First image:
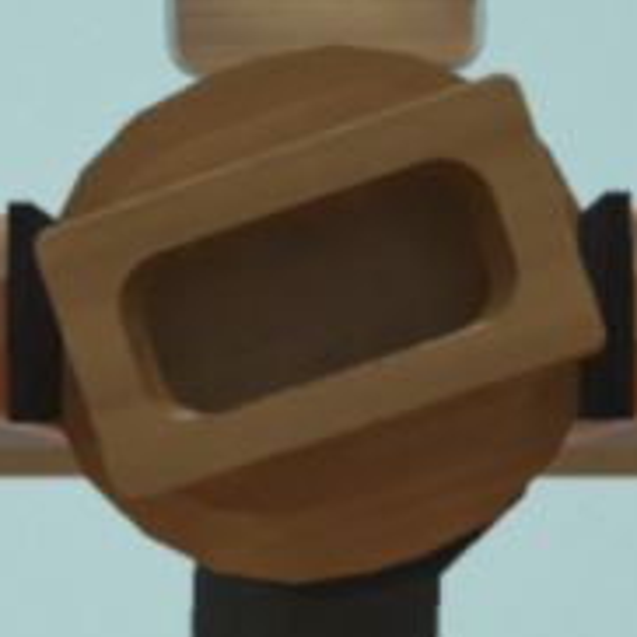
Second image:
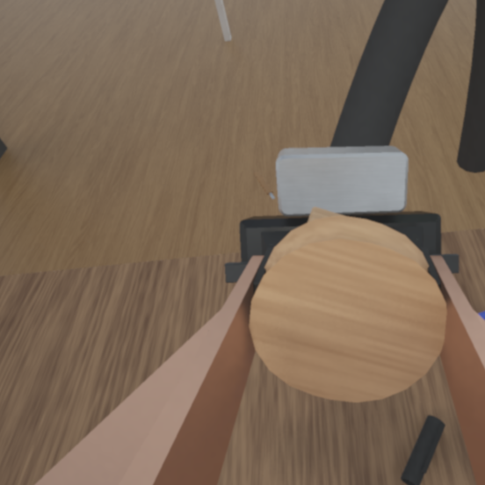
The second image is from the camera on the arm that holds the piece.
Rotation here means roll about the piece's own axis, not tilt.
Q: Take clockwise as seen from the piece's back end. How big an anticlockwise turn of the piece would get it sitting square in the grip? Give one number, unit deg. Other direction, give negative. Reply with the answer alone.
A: 18
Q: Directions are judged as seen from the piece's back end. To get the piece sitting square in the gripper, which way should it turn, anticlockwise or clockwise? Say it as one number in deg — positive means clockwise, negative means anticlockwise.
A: -18
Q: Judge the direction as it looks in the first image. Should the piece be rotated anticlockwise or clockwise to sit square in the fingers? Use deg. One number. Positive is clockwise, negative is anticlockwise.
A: 18
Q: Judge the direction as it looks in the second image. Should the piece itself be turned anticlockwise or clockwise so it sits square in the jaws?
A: anticlockwise
